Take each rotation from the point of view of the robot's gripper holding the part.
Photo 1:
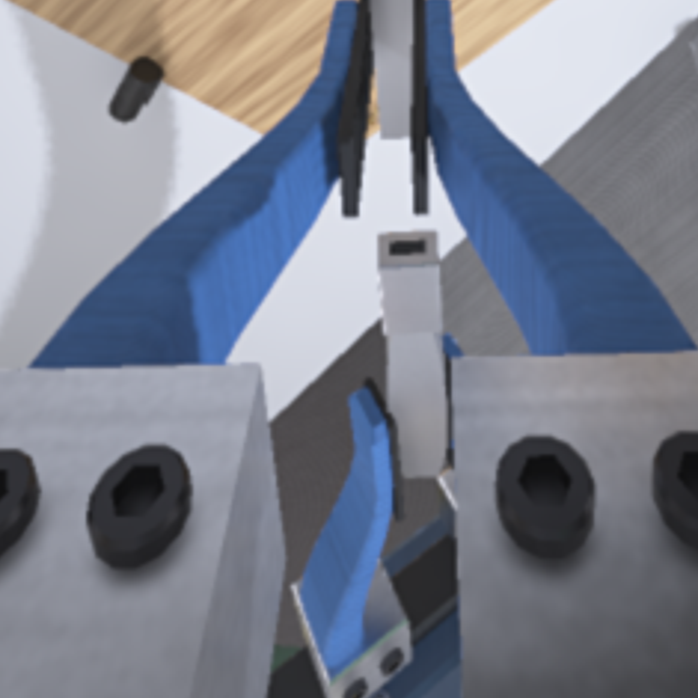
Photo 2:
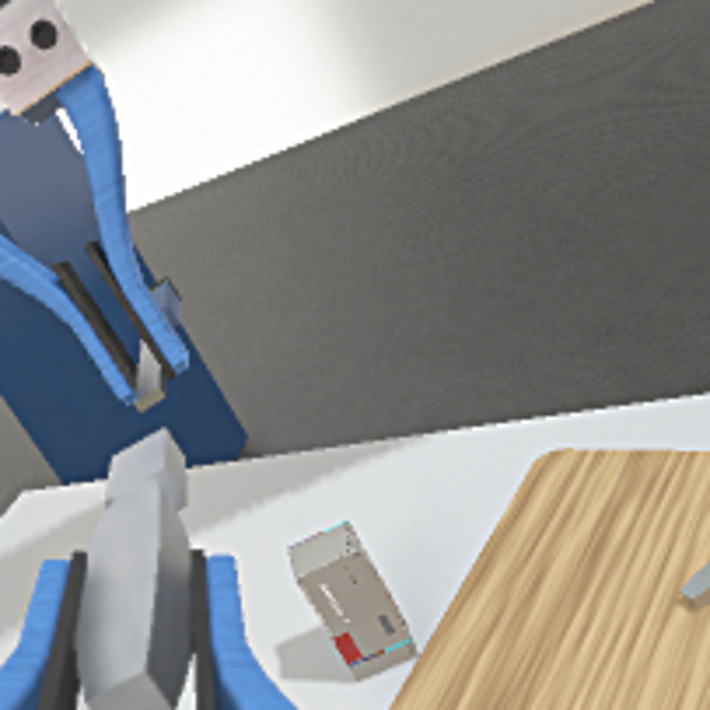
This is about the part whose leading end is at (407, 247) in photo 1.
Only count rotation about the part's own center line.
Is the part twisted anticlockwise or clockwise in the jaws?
anticlockwise

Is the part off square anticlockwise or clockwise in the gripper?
anticlockwise
